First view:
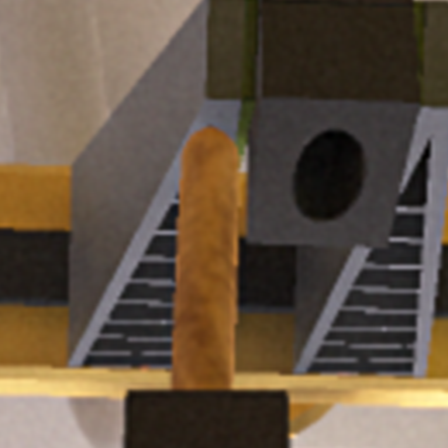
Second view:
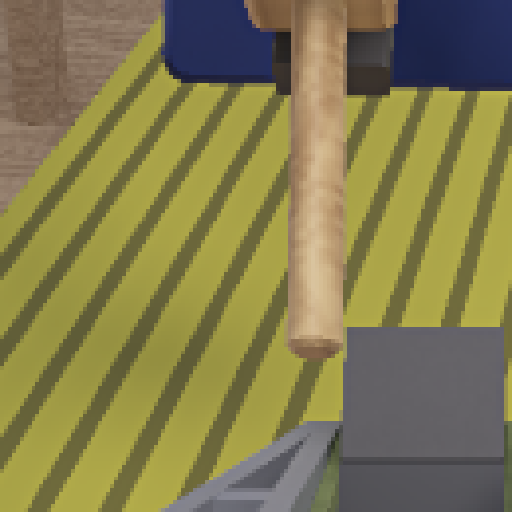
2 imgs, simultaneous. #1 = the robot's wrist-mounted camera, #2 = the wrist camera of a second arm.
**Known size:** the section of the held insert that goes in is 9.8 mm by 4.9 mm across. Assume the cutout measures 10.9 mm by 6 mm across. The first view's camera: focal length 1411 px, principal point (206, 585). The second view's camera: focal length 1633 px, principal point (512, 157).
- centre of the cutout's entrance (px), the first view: (328, 177)
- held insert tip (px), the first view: (210, 158)
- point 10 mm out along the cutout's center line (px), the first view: (331, 272)
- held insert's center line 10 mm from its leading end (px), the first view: (206, 264)
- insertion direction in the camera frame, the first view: [0.01, -0.90, 0.44]
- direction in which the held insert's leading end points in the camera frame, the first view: [0.03, -0.95, 0.32]
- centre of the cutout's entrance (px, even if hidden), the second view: (429, 356)
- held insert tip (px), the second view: (314, 353)
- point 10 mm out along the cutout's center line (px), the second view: (432, 244)
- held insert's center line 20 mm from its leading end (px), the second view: (317, 131)
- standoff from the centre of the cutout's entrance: 1.1 mm
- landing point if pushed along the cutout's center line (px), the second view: (314, 365)
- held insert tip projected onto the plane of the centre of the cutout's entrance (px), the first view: (210, 148)
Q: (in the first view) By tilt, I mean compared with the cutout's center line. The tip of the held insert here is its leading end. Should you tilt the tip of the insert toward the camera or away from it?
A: away
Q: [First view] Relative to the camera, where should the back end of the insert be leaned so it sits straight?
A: Toward the camera
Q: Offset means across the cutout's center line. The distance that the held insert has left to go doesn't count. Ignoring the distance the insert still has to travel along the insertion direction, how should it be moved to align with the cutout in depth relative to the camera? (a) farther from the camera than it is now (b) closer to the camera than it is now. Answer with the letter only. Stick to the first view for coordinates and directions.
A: a
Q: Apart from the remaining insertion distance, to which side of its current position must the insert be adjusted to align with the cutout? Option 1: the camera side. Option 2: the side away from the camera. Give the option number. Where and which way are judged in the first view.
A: 2
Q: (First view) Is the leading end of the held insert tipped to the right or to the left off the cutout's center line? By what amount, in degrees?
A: right, 2°
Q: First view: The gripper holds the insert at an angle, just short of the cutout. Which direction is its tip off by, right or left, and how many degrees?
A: Right, 2 degrees
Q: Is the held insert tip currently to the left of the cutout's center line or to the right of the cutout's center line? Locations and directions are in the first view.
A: left
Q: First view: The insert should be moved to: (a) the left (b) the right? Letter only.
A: b
